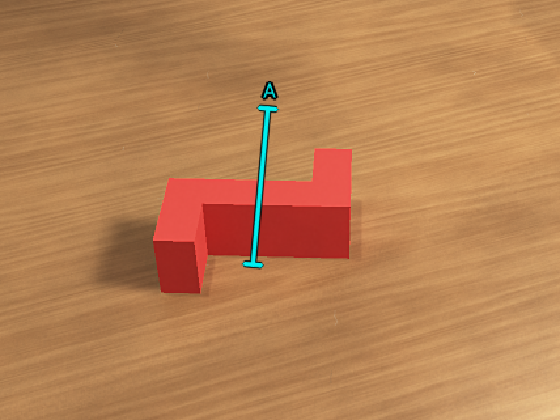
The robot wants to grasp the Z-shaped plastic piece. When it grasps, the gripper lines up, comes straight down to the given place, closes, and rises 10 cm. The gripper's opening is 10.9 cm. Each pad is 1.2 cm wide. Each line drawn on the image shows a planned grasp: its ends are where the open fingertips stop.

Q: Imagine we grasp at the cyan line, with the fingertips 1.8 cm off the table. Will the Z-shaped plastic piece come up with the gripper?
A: Yes
